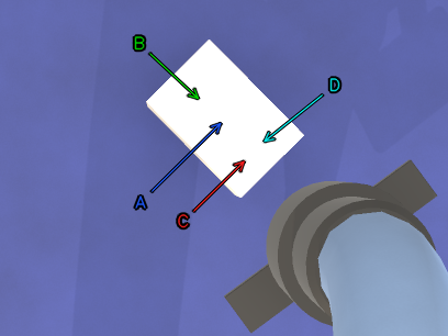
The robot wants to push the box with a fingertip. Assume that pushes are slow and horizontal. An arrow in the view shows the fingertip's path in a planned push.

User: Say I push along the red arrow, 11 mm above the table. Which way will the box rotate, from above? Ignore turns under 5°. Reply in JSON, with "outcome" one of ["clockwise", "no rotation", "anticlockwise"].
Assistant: {"outcome": "anticlockwise"}
